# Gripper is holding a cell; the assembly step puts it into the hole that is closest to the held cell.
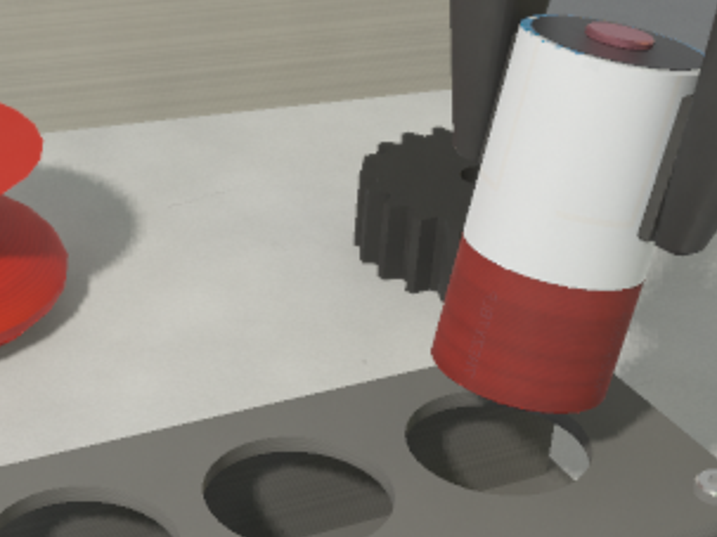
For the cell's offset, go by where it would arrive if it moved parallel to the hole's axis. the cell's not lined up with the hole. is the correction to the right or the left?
to the left
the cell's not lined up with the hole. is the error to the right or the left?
to the right
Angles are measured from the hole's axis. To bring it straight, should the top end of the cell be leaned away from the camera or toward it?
Lean it 8 degrees toward the camera.
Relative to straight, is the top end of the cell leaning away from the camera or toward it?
It leans 8 degrees away from the camera.
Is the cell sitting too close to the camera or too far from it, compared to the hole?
Too far
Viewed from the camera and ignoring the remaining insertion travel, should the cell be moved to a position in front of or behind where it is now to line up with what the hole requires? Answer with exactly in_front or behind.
in_front
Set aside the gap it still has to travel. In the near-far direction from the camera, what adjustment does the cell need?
Move it nearer the camera.
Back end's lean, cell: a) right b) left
a
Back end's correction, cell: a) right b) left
b
